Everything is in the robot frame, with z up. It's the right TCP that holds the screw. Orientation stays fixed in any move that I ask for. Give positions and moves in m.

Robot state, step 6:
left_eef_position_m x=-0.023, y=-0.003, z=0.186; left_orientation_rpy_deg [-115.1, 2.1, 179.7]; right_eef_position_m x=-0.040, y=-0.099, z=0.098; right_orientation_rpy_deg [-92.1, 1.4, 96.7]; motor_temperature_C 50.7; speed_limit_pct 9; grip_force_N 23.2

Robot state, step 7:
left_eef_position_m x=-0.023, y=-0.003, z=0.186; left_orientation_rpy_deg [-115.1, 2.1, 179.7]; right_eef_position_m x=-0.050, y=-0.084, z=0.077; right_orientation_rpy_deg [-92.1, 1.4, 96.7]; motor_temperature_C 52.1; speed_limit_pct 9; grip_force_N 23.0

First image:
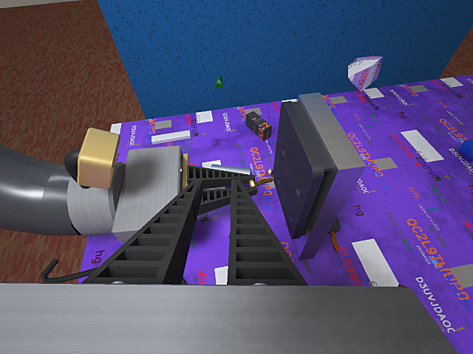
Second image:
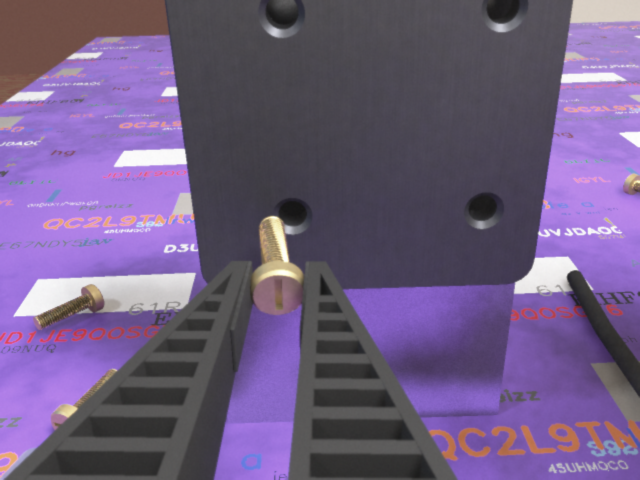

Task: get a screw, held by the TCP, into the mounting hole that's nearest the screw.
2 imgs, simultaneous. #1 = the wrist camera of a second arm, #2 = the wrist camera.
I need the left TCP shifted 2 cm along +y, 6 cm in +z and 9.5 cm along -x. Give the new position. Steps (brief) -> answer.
Now at x=-0.023, y=-0.003, z=0.186
Move by x=-0.095, y=0.020, z=0.060
x: -0.023 - 0.095 = -0.118
y: -0.003 + 0.020 = 0.017
z: 0.186 + 0.060 = 0.246
Answer: x=-0.118, y=0.017, z=0.246

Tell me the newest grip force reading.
23.0 N
